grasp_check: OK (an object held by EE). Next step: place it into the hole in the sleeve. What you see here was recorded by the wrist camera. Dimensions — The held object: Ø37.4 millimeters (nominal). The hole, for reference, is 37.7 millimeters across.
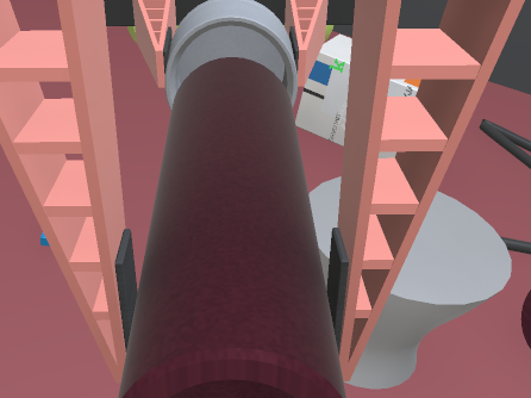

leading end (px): [232, 120]
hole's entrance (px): [231, 87]
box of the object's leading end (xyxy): [171, 57, 293, 176]
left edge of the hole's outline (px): [175, 88]
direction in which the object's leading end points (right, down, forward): [-0.01, -0.64, 0.77]
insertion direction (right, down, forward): [-0.01, -0.67, 0.74]
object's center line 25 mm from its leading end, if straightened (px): [232, 158]
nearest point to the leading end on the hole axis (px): [231, 119]
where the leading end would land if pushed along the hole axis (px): [231, 88]

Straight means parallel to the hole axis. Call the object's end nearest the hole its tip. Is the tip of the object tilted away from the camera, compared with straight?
Yes

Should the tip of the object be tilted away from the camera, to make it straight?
No
